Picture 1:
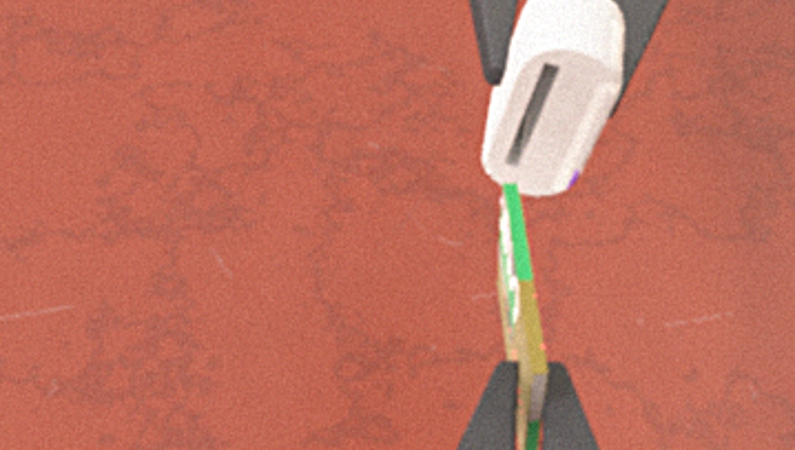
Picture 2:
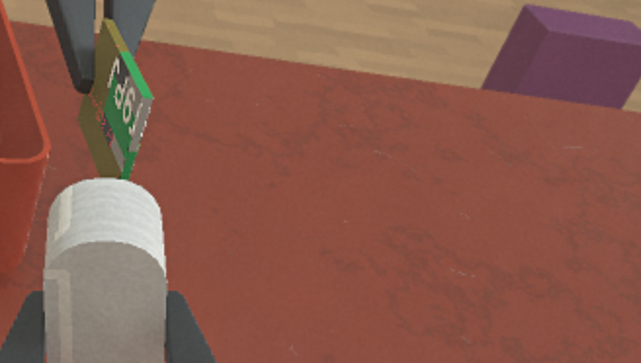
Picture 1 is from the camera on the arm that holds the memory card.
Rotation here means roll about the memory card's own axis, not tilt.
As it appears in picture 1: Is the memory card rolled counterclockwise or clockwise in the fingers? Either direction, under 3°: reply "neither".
neither

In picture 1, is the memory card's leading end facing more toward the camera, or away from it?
away

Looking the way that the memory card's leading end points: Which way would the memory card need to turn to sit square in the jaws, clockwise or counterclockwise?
counterclockwise

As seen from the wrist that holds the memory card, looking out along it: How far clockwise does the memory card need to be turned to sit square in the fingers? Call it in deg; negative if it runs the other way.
-2
